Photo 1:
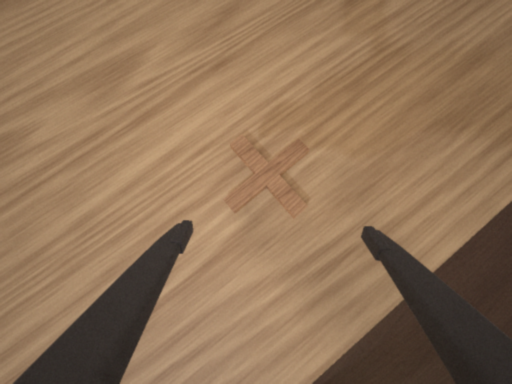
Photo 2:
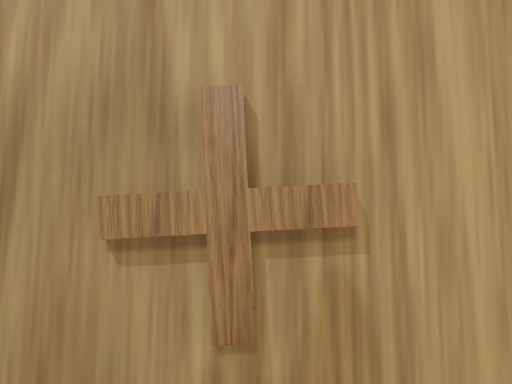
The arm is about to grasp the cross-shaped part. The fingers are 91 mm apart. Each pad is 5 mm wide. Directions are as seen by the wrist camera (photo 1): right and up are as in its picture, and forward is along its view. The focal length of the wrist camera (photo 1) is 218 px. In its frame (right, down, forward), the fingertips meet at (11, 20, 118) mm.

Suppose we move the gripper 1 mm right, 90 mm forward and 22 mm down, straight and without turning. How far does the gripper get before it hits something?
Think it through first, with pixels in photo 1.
Path of the gripper's tip: (276, 228) to (268, 235)
Height above the table: 102 mm to 10 mm
Nothing is in the way.
Answer: All the way
